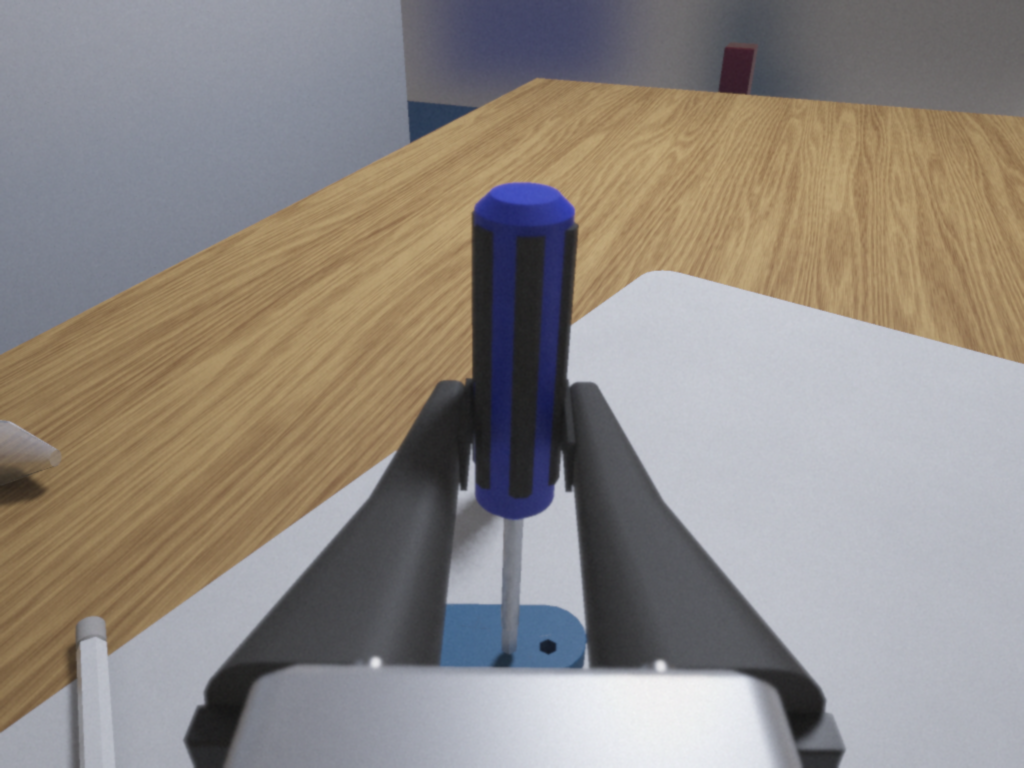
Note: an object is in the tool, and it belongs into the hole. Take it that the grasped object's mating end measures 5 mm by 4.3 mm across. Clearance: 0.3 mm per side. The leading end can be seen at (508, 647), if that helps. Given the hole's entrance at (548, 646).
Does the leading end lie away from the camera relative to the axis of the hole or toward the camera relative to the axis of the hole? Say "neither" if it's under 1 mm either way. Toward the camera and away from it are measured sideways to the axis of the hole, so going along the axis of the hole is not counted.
Toward

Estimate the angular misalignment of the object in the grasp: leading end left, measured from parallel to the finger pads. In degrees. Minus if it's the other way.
1

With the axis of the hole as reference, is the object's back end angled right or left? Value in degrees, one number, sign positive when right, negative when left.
1

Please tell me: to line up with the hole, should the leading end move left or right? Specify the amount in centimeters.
Right, 1.11 cm

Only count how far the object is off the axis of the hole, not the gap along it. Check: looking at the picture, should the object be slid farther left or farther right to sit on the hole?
Farther right

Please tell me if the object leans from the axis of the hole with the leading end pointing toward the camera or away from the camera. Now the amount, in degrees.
Toward, 1 deg
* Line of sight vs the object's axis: 39 deg
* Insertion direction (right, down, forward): [0.00, 0.84, 0.54]
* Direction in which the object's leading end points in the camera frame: [-0.03, 0.85, 0.53]
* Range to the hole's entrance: 22.7 cm
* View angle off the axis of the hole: 38 deg
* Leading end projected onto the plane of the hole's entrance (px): (508, 653)
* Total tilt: 1 deg
